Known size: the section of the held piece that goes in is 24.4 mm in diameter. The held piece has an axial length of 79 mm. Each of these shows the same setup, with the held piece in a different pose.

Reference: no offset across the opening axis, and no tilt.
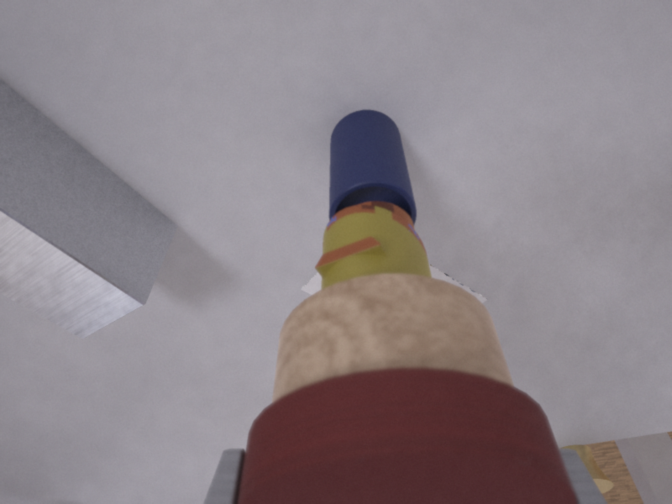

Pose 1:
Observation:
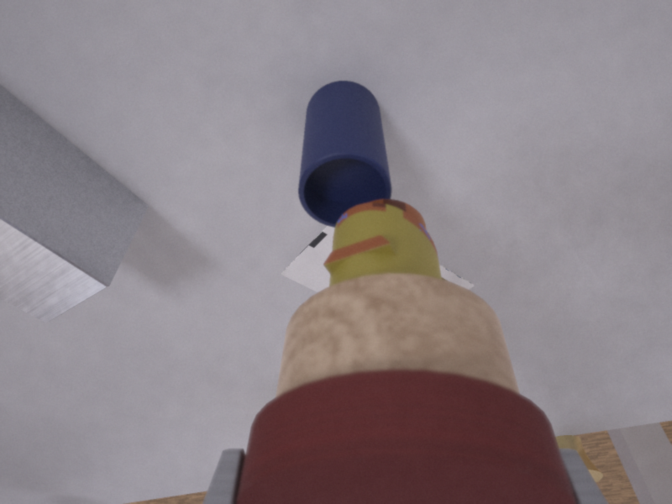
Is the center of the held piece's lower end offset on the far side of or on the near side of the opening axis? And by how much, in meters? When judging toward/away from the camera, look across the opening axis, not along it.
0.011 m to the far side
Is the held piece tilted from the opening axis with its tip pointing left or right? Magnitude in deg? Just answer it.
3° right

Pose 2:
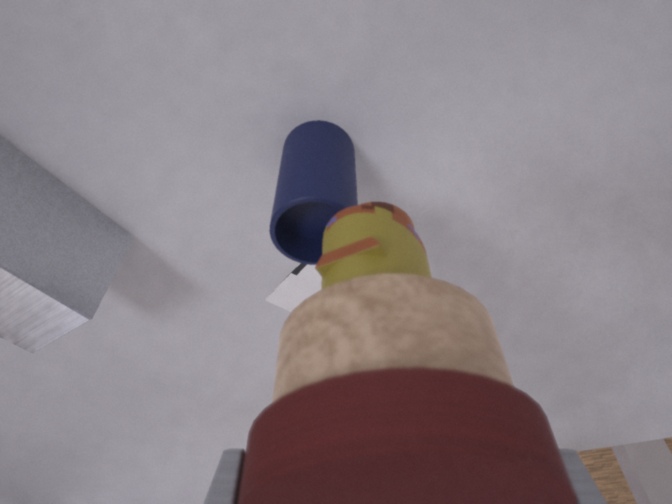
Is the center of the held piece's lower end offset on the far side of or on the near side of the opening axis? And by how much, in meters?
0.001 m to the near side
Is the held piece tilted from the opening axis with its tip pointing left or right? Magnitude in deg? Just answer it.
0°
